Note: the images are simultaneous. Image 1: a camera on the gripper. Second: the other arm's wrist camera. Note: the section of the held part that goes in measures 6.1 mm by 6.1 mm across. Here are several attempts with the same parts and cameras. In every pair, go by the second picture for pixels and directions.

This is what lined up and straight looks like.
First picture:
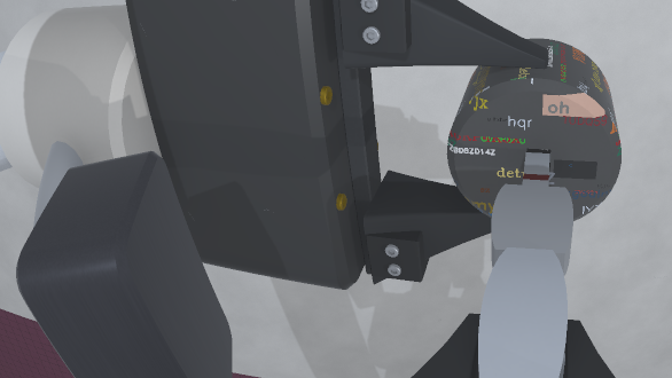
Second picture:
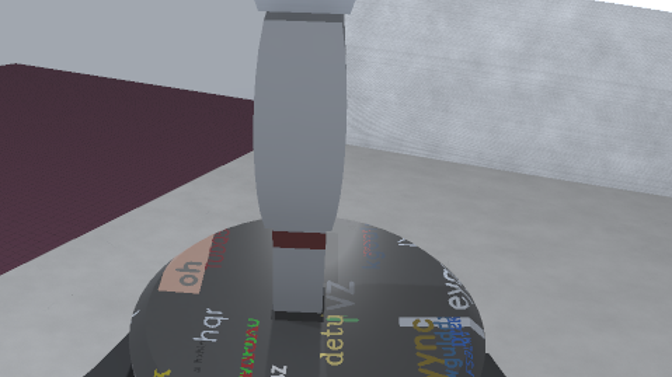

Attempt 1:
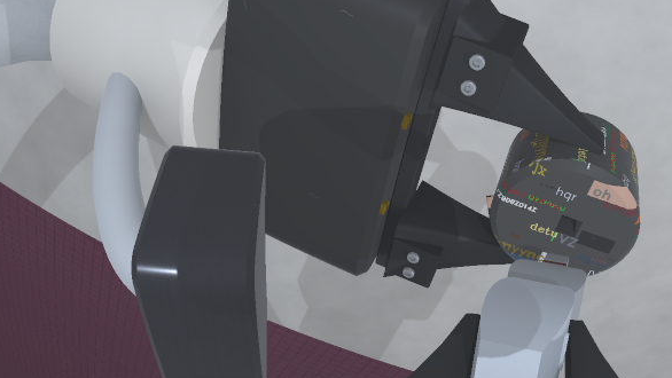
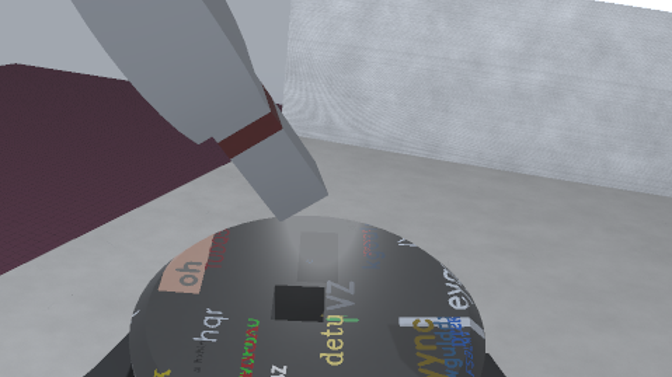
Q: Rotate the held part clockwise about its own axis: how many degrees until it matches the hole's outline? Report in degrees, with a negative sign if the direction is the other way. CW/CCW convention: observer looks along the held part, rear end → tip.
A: 14

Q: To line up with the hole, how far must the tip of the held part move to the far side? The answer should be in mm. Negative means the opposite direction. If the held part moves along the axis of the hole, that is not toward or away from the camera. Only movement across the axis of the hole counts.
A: 2

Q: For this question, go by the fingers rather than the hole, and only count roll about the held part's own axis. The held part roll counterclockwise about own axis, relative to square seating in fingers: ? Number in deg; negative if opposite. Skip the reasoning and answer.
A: -6

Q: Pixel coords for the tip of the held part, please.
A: (299, 192)

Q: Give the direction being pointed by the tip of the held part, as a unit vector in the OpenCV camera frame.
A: [0.46, 0.70, 0.54]

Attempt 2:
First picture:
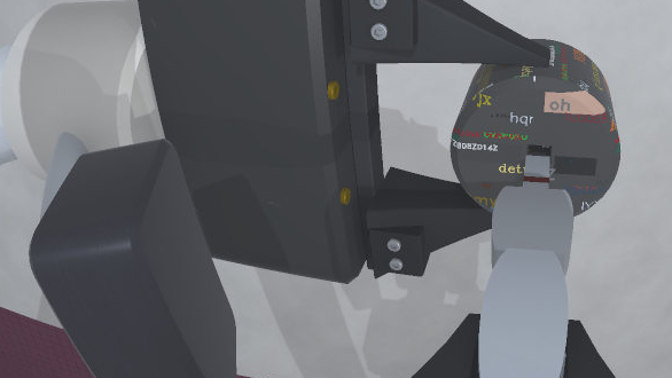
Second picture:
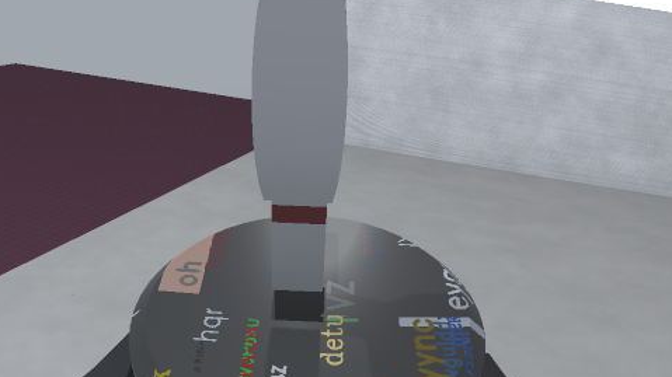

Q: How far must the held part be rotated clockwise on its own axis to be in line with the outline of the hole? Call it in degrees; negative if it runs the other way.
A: 0

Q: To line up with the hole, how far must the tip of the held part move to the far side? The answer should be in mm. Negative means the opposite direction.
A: 0

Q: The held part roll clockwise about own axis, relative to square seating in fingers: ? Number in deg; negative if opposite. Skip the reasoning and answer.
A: 1

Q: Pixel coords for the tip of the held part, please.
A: (298, 275)

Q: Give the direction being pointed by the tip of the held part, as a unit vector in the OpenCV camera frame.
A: [-0.02, 0.89, 0.45]

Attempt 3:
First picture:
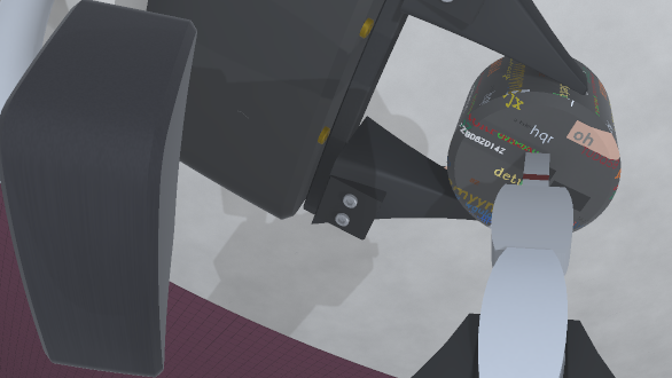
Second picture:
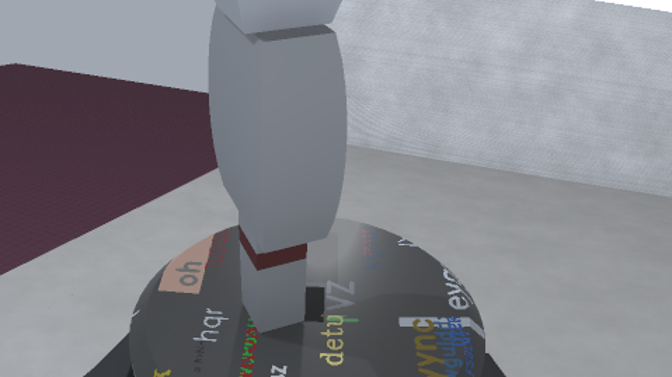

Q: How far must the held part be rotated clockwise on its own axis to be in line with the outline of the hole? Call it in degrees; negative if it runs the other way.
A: 26

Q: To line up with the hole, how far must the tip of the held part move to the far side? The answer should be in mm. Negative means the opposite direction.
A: 2

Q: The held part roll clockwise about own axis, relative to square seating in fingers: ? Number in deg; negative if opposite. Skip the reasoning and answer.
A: 0

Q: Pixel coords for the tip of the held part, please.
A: (272, 312)

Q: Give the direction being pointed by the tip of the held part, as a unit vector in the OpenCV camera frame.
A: [-0.02, 0.89, 0.45]

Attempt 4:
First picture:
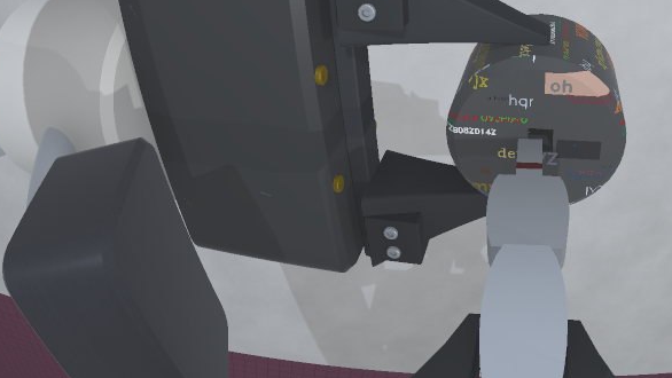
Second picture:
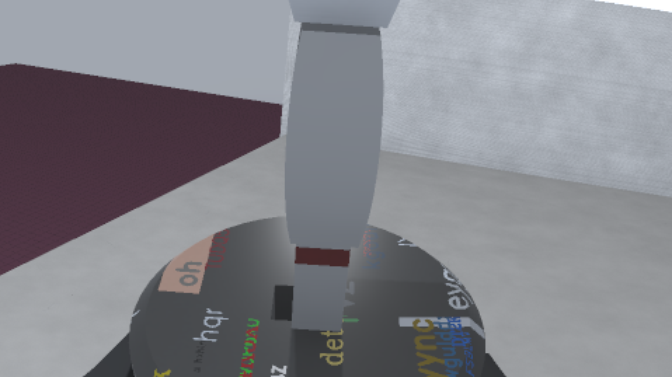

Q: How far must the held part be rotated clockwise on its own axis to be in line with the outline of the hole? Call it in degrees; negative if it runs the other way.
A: 0

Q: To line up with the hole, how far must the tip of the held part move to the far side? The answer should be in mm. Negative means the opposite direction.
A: 2

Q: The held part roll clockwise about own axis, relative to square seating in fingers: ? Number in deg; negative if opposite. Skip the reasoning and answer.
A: 0

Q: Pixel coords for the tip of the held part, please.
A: (316, 314)

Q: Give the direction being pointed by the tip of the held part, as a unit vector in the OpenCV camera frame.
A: [-0.05, 0.91, 0.42]

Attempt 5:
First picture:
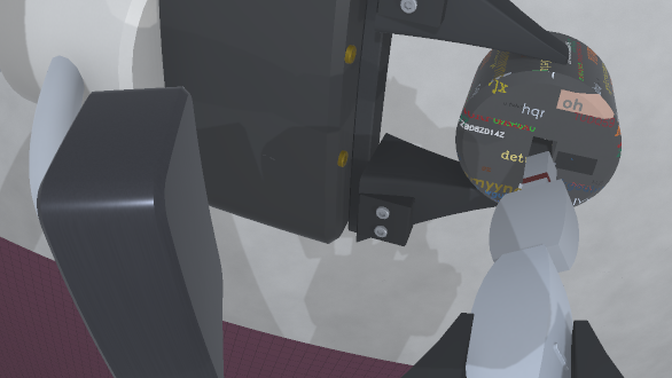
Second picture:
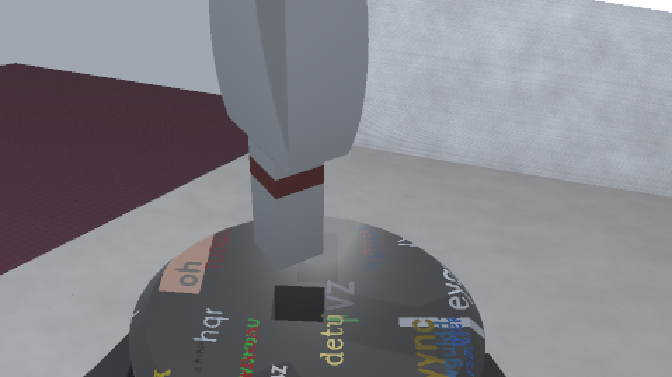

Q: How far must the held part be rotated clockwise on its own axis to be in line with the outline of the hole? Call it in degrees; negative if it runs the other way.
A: 33

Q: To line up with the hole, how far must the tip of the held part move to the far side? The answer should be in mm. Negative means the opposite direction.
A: 0

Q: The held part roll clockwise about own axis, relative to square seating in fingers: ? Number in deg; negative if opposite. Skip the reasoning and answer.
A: -23

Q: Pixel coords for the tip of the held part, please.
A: (288, 249)

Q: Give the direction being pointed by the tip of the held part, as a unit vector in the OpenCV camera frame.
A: [0.01, 0.89, 0.47]
